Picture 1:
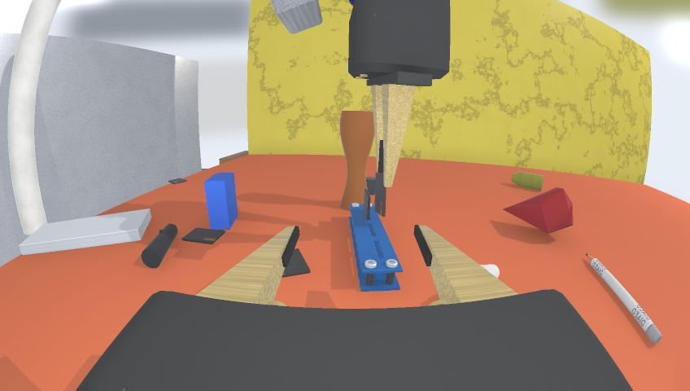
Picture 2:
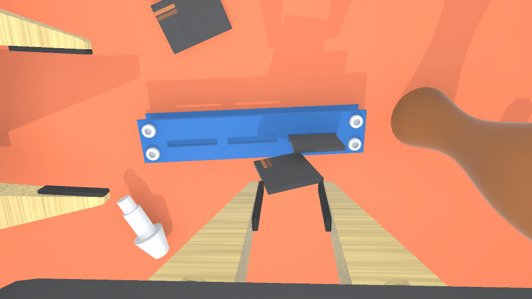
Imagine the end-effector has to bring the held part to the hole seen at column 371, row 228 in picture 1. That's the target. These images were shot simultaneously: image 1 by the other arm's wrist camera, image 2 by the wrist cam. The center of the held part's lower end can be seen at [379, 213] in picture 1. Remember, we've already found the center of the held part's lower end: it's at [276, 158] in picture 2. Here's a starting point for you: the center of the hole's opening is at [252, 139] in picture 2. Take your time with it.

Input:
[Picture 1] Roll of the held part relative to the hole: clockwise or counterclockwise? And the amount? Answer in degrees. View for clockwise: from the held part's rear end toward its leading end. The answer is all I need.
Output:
5 degrees counterclockwise

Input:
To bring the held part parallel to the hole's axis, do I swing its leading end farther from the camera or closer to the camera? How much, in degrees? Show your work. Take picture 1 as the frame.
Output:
If it were straight, the held part would be seen about 70° from end-on
It's seen about 80° from end-on
Its rear end leans 80 - 70 = 10° farther from the camera, so its leading end points closer to the camera
=> 10 degrees farther

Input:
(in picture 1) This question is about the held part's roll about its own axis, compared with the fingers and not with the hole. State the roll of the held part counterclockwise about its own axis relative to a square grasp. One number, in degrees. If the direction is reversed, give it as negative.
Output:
5

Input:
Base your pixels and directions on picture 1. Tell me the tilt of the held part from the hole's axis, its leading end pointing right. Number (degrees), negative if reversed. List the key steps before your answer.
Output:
Leading end at [379, 213]
30 mm back along its center line: [380, 175]
If it were straight, that would be at [381, 176]
The difference has a component of 1.2 px left
At about 1.3 px/mm, that's 1.2 / 1.3 = 0.9 mm
Its rear end leans asin(0.9 / 30) = 2° that way, so its leading end points right
=> 2

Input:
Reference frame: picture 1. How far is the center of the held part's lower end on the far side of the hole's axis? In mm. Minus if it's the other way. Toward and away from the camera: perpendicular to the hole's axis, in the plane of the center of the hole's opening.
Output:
13.1
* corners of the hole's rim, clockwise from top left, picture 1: [367, 222], [371, 222], [375, 235], [371, 235]
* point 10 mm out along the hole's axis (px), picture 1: [372, 216]
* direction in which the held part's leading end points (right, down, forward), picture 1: [-0.01, 0.99, 0.11]
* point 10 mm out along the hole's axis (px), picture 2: [252, 146]
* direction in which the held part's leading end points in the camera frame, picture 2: [-0.23, -0.33, 0.92]
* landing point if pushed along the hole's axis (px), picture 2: [275, 152]
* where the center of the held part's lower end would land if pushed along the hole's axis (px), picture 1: [379, 222]

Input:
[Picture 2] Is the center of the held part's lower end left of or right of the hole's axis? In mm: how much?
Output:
11.5 mm right

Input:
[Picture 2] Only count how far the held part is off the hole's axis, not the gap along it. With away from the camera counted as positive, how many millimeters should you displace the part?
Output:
-8.3 mm

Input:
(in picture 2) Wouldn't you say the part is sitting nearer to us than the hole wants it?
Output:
No
